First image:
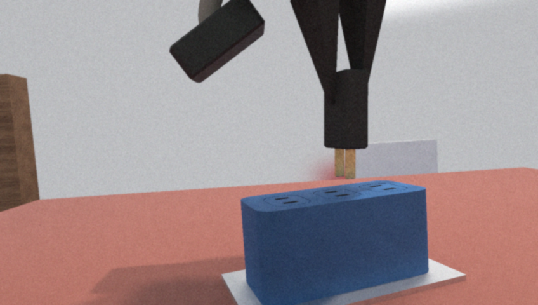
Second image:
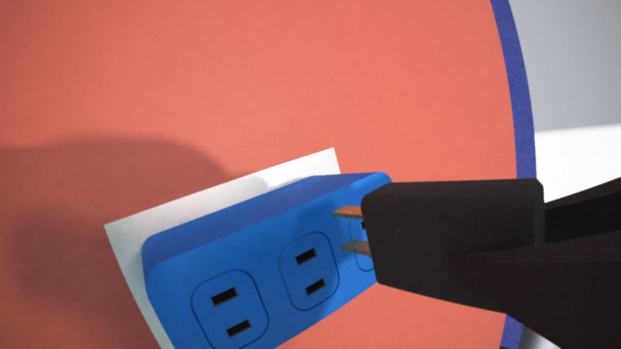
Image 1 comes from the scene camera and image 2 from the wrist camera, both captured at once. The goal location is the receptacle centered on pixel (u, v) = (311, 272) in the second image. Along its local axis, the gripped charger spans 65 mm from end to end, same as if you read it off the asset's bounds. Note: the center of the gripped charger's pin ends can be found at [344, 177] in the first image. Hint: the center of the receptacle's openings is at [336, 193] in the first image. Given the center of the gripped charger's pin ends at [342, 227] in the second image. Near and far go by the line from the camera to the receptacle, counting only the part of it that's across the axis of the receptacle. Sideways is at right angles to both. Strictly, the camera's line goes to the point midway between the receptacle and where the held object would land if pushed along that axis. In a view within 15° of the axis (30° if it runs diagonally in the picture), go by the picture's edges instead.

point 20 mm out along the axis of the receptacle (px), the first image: [334, 159]
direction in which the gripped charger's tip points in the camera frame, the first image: [0.01, 1.00, 0.06]
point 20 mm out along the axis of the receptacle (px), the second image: [347, 287]
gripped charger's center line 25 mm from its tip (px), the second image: [401, 235]
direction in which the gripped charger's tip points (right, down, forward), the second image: [-0.59, 0.04, 0.80]
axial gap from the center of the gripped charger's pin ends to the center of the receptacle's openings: 7 mm
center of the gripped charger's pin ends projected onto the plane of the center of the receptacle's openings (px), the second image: [331, 225]
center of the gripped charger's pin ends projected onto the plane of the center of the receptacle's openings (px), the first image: [345, 187]

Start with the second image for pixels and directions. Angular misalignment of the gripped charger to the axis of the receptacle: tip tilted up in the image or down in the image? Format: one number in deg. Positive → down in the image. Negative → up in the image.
1

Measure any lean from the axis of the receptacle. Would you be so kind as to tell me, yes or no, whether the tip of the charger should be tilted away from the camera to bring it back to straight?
Yes

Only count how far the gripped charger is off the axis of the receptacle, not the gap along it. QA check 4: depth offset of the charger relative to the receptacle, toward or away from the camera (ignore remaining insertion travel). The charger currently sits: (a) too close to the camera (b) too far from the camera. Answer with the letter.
b

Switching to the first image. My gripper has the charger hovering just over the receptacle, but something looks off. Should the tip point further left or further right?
Further right.

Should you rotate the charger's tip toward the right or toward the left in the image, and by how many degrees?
Toward the right, 3°
